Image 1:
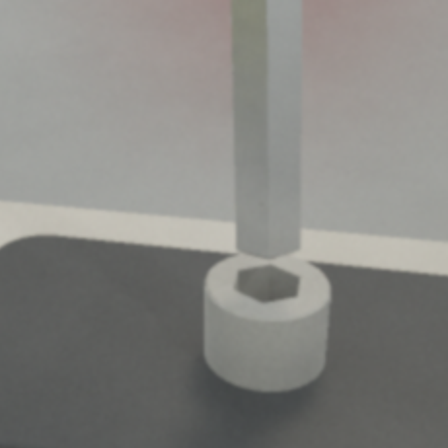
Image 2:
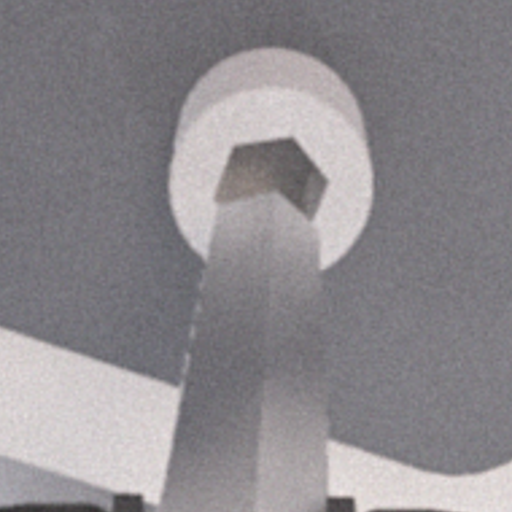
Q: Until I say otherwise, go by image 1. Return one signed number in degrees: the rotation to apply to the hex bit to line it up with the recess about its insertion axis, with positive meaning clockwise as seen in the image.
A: 8

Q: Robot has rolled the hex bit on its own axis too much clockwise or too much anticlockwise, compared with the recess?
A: anticlockwise

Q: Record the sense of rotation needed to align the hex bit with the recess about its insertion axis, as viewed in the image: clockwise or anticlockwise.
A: clockwise

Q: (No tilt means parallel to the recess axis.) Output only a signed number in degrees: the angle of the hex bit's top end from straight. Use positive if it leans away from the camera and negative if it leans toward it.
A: 5

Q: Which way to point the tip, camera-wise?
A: Away from the camera.

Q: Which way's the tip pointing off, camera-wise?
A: Toward the camera.

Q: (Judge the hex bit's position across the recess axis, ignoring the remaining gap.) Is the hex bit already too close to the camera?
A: Yes

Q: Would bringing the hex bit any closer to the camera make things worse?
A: Yes

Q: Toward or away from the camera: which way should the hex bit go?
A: Away from the camera

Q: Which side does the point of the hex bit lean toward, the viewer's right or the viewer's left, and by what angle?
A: The viewer's right, 3°

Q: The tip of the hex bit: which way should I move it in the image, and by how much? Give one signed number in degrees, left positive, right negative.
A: 3°
